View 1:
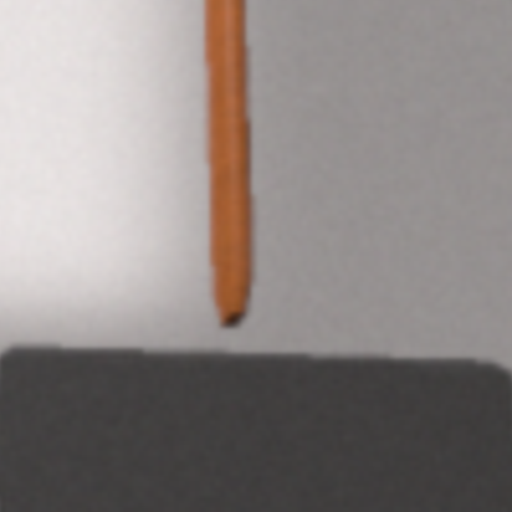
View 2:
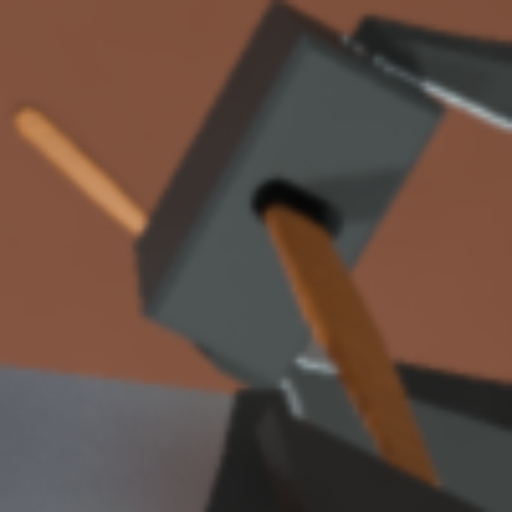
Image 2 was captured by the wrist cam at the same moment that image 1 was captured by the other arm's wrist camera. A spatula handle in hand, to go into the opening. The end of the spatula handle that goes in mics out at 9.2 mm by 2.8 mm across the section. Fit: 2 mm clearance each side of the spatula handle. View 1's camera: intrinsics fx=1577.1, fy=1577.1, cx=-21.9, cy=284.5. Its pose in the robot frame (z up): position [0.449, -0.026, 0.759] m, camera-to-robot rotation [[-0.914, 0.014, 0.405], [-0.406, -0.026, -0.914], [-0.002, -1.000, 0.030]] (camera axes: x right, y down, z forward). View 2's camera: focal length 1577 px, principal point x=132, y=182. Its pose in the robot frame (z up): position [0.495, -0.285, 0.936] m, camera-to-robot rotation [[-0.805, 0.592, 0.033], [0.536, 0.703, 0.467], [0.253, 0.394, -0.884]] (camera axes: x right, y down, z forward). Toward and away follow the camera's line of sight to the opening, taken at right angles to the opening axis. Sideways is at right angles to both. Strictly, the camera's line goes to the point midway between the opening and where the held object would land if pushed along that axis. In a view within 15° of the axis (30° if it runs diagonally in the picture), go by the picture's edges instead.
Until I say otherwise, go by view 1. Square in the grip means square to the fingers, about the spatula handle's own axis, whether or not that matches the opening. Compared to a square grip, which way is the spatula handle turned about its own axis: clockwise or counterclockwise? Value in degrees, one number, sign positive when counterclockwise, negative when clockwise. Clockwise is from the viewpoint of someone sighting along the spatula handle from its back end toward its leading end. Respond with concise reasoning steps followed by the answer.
Across its leading end, its midline runs from x=225, y=320 to x=242, y=320
Square in the fingers, that would run from x=227, y=319 to x=240, y=321
So it's rolled about 28° clockwise
So: -28
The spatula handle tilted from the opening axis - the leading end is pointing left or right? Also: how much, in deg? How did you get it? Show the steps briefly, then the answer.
Leading end at x=233, y=320
30 mm back along its center line: x=225, y=36
If it were straight, that would be at x=225, y=35
The difference has a component of 0.5 px right
At about 10.01 px/mm, that's 0.5 / 10.01 = 0.0 mm
Its back end leans asin(0.0 / 30) = 0° that way
So: 0°
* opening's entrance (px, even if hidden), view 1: x=238, y=380
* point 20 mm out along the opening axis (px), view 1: x=232, y=180
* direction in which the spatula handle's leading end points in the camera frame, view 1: [-0.02, 0.95, -0.30]
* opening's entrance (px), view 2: x=296, y=213
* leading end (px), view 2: x=293, y=220
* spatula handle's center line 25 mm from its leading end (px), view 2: x=321, y=279
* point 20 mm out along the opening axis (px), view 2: x=318, y=256
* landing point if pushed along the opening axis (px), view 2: x=287, y=207
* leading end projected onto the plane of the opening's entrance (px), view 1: x=235, y=384
